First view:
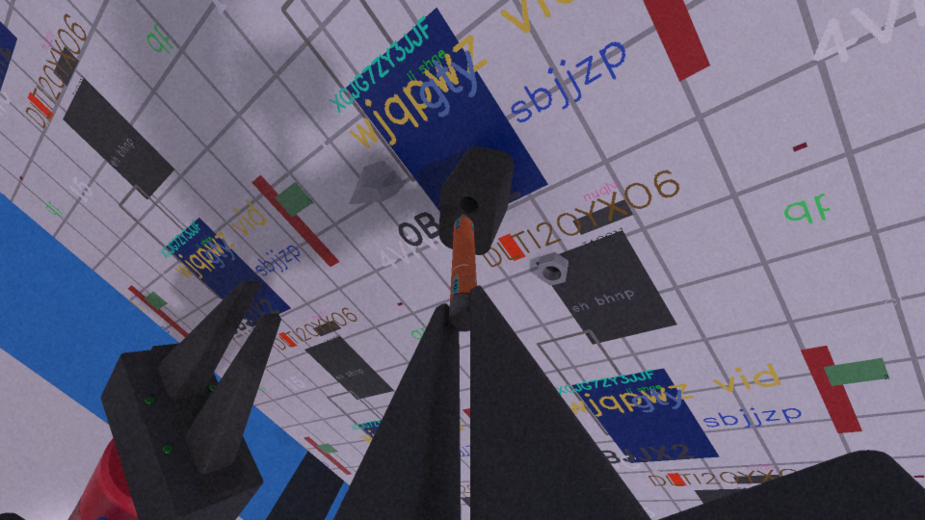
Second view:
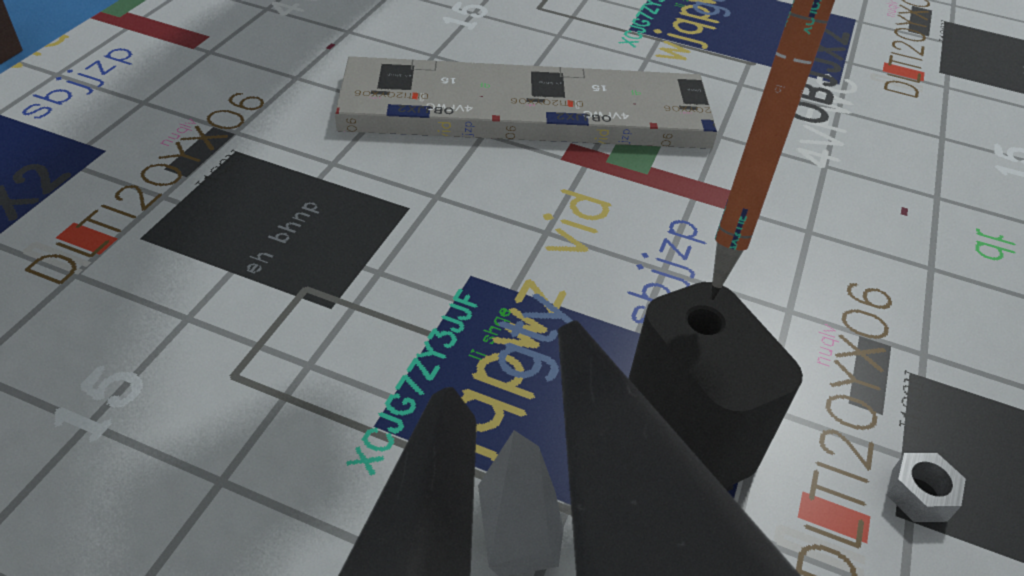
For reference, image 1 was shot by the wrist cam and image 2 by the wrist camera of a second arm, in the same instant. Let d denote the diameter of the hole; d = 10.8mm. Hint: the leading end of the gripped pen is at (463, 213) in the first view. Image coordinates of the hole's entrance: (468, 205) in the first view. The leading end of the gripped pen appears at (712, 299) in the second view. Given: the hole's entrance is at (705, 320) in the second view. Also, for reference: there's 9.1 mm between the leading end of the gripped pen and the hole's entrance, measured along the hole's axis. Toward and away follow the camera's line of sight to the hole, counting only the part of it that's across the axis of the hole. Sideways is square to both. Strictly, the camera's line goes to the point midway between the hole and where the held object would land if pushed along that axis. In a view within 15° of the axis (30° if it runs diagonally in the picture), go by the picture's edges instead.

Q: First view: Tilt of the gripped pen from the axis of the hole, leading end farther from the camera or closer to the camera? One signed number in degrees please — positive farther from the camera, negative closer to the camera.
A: 19
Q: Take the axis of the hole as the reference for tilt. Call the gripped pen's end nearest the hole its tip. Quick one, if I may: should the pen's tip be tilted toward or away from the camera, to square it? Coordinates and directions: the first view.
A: Toward
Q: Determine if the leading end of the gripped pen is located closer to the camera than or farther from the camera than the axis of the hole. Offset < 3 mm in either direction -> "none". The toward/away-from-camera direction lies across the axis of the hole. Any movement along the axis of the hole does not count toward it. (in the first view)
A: none
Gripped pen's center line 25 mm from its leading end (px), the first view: (463, 230)
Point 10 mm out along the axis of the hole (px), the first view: (463, 214)
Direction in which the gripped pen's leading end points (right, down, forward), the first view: [0.00, -0.43, 0.90]
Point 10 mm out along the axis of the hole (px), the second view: (713, 297)
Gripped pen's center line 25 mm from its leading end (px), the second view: (738, 223)
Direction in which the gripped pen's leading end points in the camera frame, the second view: [-0.19, 0.88, 0.44]
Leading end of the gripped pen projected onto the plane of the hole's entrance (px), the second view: (705, 319)
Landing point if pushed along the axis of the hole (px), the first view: (468, 205)
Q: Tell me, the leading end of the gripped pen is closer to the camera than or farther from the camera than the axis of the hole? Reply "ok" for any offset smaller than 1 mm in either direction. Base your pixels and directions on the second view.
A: ok
